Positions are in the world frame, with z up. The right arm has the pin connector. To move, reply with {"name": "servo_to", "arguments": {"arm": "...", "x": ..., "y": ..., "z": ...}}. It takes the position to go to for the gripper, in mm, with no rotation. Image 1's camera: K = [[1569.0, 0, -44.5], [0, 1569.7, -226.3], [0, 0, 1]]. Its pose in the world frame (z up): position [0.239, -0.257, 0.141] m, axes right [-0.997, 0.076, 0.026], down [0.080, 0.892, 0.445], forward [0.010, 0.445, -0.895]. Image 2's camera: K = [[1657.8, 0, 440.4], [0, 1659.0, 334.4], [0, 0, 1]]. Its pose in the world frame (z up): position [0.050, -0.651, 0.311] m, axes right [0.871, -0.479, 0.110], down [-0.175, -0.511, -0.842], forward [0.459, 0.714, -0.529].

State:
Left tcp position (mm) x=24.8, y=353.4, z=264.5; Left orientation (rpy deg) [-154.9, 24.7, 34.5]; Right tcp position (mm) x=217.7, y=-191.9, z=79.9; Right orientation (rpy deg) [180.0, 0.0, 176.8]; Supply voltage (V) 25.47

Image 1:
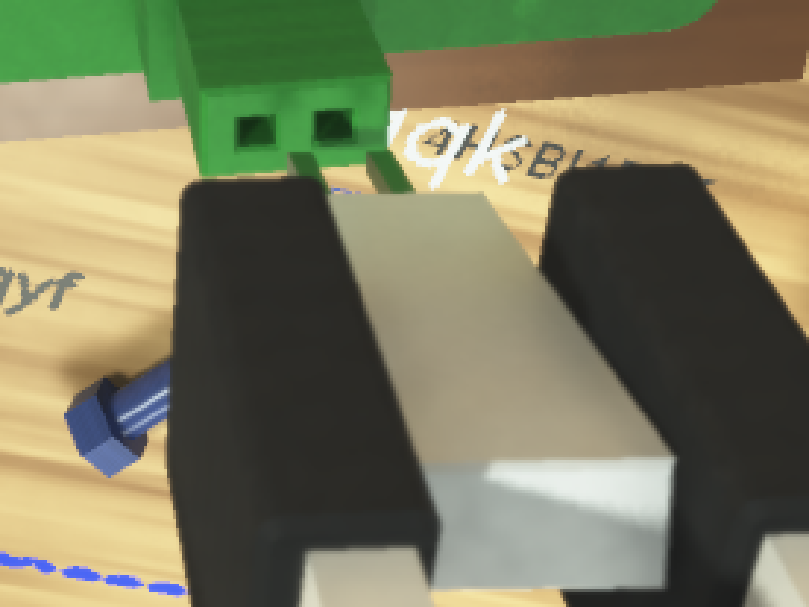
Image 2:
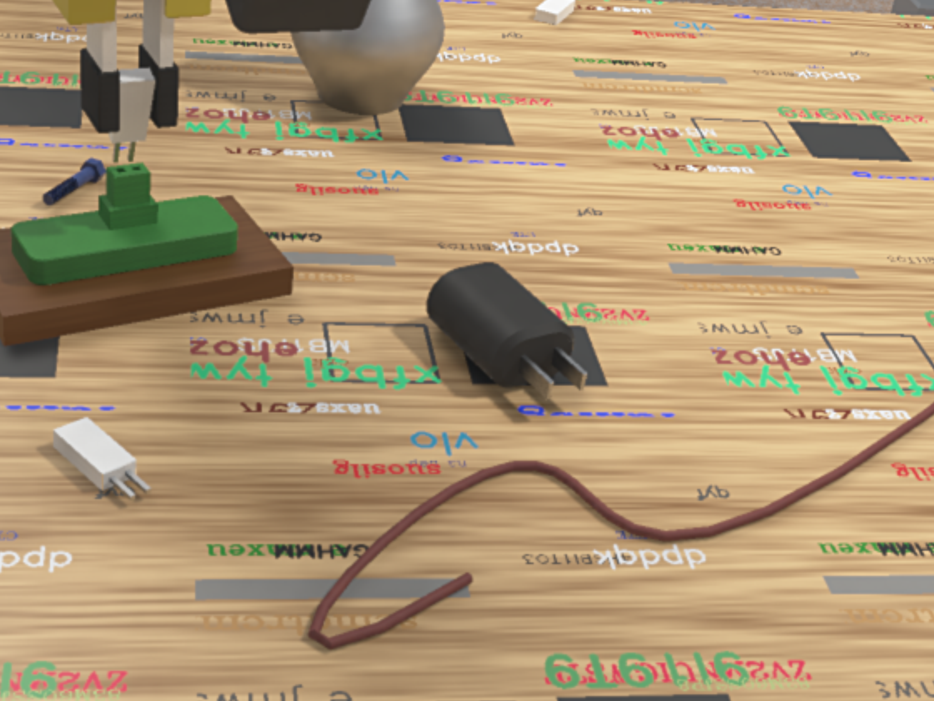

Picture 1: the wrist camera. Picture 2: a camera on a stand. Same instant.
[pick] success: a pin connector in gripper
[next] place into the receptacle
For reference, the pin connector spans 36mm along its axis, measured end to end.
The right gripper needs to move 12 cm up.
{"name": "servo_to", "arguments": {"arm": "right", "x": 217.7, "y": -191.9, "z": 199.9}}

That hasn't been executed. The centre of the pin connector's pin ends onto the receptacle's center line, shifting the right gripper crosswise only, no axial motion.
{"name": "servo_to", "arguments": {"arm": "right", "x": 219.7, "y": -192.0, "z": 79.9}}
